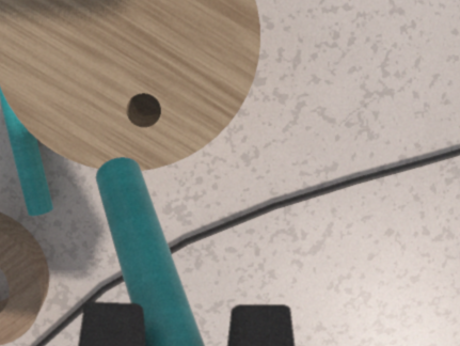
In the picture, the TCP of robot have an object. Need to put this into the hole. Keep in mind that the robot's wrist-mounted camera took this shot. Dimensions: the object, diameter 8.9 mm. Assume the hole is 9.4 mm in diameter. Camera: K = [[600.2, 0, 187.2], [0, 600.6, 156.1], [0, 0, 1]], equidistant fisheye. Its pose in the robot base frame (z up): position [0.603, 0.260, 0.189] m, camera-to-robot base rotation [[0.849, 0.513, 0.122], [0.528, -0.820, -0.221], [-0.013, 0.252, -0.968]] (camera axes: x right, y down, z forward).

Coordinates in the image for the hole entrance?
(143, 110)

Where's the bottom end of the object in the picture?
(118, 174)

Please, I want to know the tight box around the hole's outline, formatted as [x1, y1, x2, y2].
[126, 93, 161, 127]

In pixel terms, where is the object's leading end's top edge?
(120, 157)

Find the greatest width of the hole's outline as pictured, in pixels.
35

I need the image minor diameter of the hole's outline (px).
34

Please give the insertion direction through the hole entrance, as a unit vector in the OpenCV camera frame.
[0.01, -0.25, 0.97]

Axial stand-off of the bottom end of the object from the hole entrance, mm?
Hard to tell when looking along the axis: roughly 39 to 56 mm. A side view would help.

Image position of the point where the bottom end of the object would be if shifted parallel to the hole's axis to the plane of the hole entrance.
(140, 125)

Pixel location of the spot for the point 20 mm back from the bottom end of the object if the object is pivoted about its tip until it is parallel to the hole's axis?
(103, 209)

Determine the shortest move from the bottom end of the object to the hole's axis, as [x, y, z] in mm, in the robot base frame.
[-1.2, 3.9, 0.0]

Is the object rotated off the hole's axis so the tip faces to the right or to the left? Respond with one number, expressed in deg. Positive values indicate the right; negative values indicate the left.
-18

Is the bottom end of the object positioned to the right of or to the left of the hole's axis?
left

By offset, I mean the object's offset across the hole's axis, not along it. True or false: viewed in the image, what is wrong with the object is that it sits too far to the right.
False

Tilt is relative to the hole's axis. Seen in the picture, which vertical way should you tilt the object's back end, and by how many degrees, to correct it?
Up, 27°

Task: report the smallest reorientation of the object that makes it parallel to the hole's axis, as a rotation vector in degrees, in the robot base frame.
[-14, -30, 0]

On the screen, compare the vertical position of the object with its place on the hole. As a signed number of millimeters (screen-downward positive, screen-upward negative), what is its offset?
+4.0 mm
